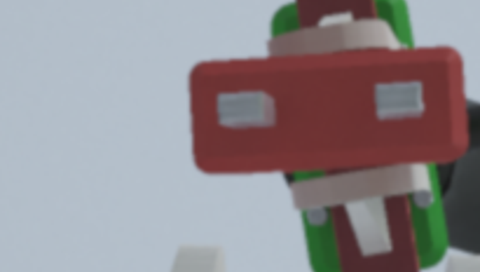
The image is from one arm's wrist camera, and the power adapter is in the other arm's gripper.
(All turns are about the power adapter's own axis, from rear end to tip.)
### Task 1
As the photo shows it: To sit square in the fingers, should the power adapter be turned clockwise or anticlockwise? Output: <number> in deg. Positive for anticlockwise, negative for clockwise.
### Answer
6
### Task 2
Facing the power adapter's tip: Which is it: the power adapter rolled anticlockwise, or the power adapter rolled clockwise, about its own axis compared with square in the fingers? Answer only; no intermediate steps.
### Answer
Clockwise
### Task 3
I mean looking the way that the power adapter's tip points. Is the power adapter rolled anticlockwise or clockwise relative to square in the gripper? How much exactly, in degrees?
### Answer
Anticlockwise, 6°
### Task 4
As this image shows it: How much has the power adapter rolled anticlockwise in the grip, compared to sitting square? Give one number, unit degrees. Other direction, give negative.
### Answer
-6
